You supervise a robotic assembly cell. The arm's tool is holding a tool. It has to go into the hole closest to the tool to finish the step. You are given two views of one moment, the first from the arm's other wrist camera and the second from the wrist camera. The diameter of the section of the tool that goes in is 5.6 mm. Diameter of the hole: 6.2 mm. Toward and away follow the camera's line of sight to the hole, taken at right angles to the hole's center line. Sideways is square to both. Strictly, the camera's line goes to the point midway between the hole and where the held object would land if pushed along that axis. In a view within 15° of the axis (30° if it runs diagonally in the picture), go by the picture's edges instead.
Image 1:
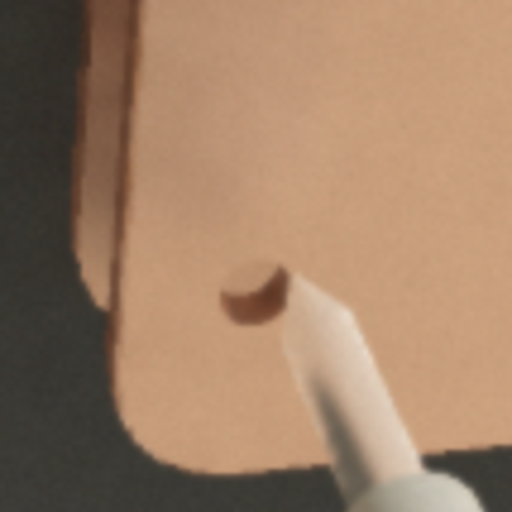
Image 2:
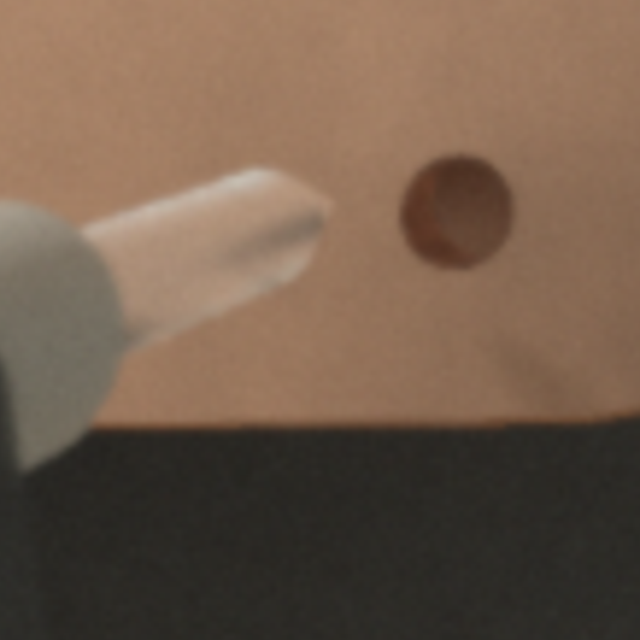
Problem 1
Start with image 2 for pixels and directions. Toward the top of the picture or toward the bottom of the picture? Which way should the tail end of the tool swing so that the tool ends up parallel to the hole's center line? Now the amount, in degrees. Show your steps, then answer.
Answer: Tip at [323, 204]
30 mm back along its center line: [57, 311]
If it were straight, that would be at [57, 311]
The difference has a component of 0.0 px toward the top of the picture
At about 24.69 px/mm, that's 0.0 / 24.69 = 0.0 mm
Its tail end leans asin(0.0 / 30) = 0° that way
Answer: 0°
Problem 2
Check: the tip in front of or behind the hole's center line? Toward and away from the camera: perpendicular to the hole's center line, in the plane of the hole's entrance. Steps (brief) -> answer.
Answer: Image 2: tip at [323, 204], hole at [457, 212]
Image 1: tip at [295, 280], hole at [256, 293]
Let g be the gap along the axis, d the offset away from image 2's camera, and s the offset downward in image 2
s ≈ -3.2 mm
In image 2 it looks 5.8 mm out along the axis: 0.32 g + 0.95 d + 0.03 s = 5.8
In image 1 it looks 0.3 mm out along the axis: 0.53 g - 0.85 d = 0.3
Solving: g = 6.8 mm, d = 3.9 mm
Answer: behind
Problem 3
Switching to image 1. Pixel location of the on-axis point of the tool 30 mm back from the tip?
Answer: [387, 492]
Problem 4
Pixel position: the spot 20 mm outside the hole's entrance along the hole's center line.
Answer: [308, 423]
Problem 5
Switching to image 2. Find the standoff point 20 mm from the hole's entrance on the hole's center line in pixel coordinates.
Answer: [323, 276]
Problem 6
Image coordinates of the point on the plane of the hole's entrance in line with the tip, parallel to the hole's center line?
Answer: [368, 186]
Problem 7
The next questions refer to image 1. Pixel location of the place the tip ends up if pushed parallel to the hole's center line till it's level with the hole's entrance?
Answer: [278, 240]
